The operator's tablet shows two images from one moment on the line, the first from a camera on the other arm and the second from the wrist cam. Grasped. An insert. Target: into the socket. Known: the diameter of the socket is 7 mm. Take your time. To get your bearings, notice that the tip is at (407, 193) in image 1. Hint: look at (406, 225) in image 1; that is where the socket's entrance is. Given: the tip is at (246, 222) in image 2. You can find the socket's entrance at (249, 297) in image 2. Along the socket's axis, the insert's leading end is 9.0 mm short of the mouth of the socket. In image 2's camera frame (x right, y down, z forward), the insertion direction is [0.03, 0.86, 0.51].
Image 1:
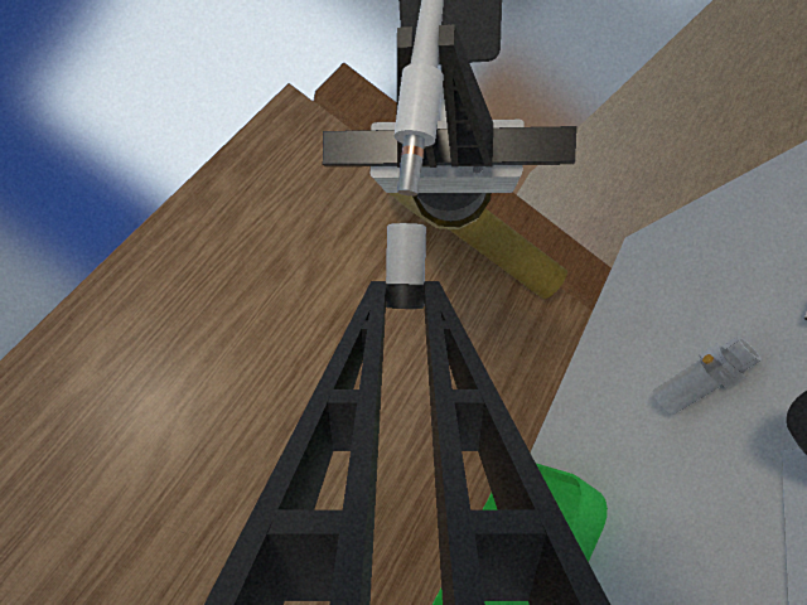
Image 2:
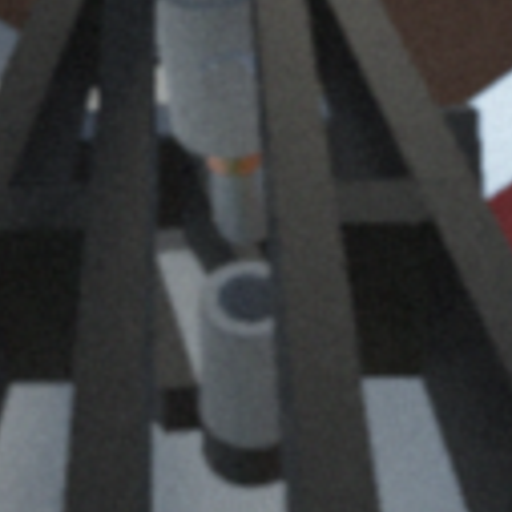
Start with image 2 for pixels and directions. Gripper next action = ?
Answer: Tilt the insert's back end 5° right and 6° away from the camera, pivoting on its tip. Shift the insert 2.0 mm toward the camera. Then push it straight in.
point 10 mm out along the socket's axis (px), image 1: (407, 190)
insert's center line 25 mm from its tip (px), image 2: (221, 46)
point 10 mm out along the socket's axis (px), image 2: (249, 227)
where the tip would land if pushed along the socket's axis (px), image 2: (246, 284)
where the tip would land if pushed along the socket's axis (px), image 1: (406, 224)
